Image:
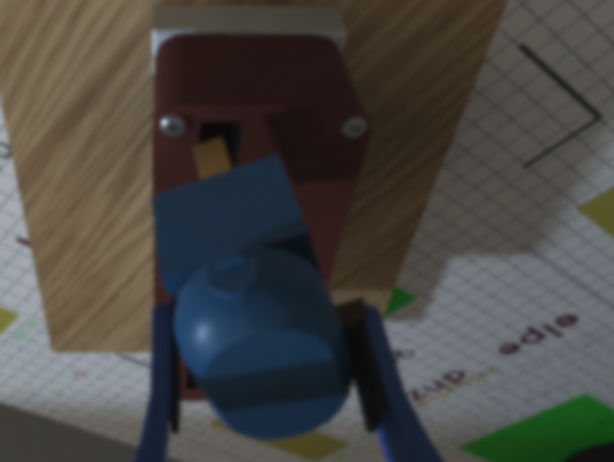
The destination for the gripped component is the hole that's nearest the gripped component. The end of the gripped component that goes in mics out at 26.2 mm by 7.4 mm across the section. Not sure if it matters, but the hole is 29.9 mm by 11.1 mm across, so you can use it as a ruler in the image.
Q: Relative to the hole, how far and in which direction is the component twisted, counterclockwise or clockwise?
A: It's twisted 20° counterclockwise.
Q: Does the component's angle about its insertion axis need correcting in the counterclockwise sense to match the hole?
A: No.
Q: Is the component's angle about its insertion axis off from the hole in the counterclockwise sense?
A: Yes.
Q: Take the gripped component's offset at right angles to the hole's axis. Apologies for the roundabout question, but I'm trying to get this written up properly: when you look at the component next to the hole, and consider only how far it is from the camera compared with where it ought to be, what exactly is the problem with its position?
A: It's too close to the camera
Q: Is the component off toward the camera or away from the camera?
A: toward the camera
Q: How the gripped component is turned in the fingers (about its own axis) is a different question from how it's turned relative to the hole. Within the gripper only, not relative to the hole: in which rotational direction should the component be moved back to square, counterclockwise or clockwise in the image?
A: Clockwise
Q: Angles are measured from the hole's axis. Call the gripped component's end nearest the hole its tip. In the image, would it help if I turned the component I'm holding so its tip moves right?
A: Yes
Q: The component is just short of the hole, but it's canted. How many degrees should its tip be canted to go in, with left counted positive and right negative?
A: -6°
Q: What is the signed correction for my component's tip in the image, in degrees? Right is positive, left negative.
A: 6°
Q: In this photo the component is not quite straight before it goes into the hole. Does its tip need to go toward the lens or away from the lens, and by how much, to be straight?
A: Toward the lens, 3°
